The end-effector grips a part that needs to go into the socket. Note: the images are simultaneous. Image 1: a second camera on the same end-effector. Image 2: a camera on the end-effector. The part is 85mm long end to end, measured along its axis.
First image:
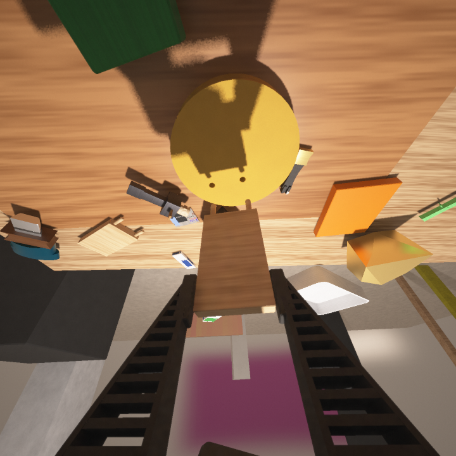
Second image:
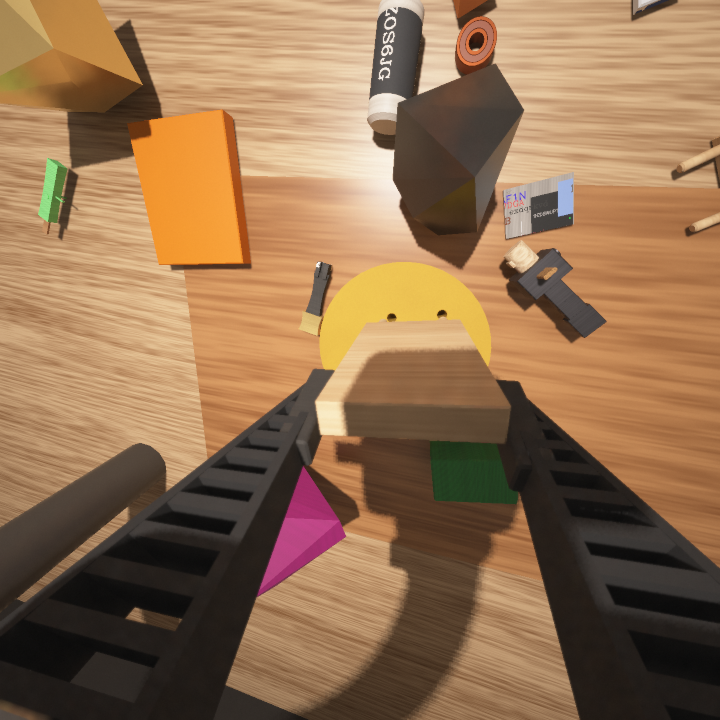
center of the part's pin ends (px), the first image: (230, 203)
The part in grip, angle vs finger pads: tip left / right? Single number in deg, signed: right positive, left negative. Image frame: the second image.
0
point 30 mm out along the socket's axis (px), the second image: (414, 327)
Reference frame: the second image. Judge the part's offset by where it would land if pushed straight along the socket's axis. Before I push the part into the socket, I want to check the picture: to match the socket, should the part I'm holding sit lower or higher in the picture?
lower
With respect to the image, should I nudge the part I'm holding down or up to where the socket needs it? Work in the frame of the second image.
down
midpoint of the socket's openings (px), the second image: (416, 316)
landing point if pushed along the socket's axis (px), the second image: (414, 313)
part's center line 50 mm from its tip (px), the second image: (410, 360)
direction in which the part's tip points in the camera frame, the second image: [0.18, -0.37, 0.91]
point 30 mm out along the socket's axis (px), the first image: (228, 205)
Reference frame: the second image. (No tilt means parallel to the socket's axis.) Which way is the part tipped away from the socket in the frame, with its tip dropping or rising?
rising
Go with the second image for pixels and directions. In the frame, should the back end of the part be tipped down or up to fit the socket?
up
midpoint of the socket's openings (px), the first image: (227, 182)
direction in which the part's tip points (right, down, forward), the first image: [-0.01, -0.72, 0.70]
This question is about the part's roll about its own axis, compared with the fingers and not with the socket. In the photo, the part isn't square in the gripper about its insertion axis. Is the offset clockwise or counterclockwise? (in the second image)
Counterclockwise
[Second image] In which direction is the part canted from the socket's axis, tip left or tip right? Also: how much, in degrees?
left, 1°
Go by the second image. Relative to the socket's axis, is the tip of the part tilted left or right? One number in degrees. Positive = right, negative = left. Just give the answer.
-1
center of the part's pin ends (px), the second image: (412, 321)
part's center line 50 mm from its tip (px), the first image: (232, 253)
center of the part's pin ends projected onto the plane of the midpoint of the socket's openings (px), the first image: (228, 183)
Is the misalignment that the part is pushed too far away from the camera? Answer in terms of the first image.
Yes
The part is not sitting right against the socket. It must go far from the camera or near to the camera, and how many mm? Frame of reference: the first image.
Near to the camera, by 2 mm.
